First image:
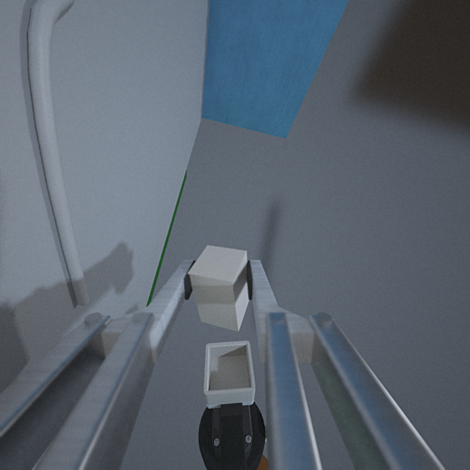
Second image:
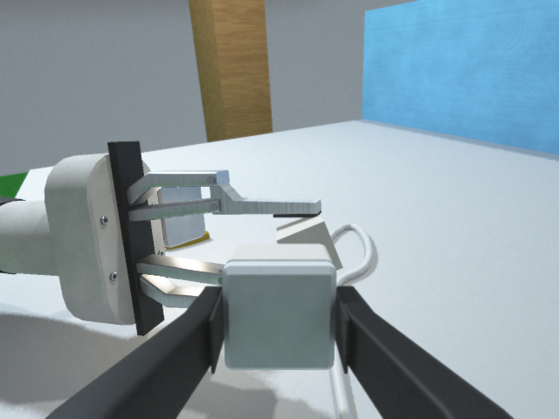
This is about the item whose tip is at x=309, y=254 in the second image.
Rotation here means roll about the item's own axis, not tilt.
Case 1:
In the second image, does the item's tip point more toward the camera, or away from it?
toward
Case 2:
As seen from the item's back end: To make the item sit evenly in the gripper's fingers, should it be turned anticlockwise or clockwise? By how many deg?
anticlockwise, 18°
